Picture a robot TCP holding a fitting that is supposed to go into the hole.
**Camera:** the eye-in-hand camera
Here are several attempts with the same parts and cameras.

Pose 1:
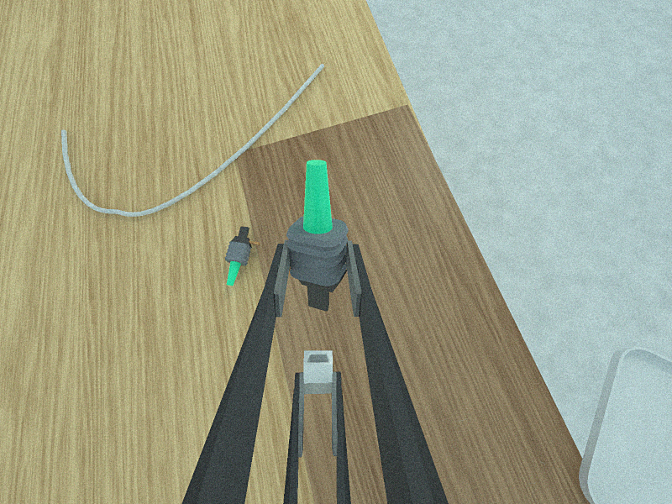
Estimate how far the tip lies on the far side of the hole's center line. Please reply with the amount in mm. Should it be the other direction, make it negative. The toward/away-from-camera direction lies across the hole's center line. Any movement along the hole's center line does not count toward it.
8
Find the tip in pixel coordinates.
(319, 305)
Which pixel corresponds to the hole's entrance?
(318, 357)
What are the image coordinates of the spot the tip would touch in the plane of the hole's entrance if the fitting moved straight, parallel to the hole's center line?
(319, 345)

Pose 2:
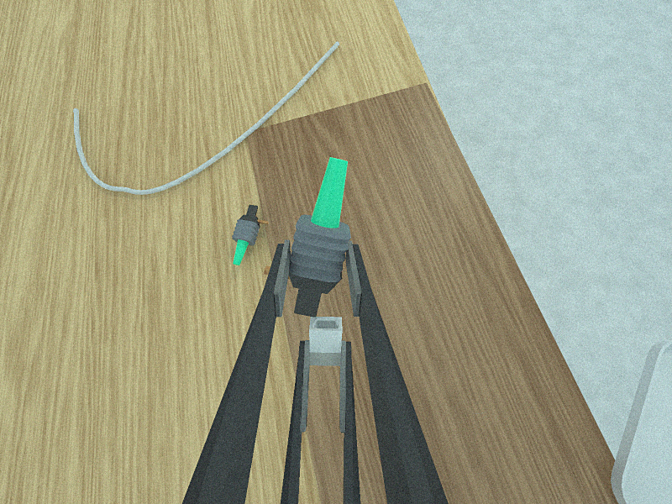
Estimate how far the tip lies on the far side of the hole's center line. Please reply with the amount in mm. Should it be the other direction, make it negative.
5
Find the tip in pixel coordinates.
(305, 312)
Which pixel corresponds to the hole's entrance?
(326, 323)
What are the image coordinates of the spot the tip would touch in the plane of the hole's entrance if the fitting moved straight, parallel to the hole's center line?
(305, 315)

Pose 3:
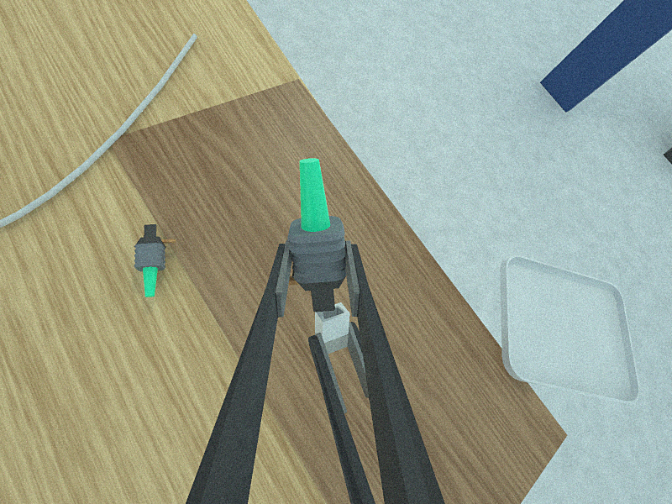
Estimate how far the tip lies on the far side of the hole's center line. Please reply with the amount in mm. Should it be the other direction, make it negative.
0
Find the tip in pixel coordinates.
(324, 308)
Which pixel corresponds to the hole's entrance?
(332, 311)
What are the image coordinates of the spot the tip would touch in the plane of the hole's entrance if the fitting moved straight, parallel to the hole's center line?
(324, 311)

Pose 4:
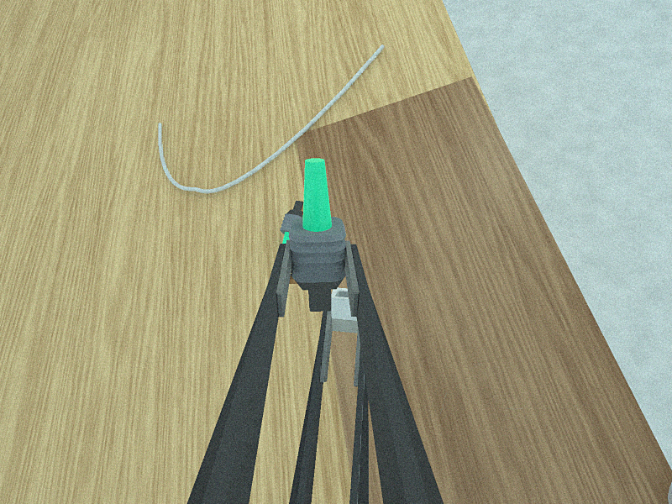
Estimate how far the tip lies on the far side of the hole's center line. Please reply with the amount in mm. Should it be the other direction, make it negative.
-13
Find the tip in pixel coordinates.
(320, 308)
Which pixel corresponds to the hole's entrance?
(345, 293)
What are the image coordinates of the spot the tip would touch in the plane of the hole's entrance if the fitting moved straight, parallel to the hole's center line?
(320, 311)

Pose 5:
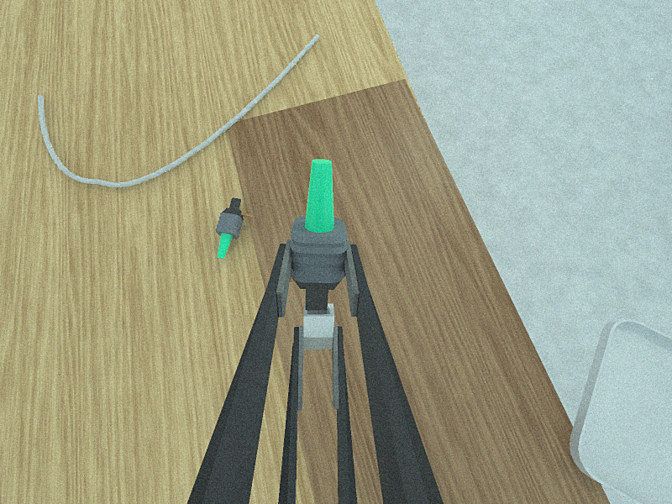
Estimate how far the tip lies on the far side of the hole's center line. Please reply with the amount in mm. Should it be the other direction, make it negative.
0
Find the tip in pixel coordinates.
(316, 307)
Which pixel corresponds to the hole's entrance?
(318, 309)
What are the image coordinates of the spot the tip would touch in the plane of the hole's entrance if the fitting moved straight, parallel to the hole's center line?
(316, 309)
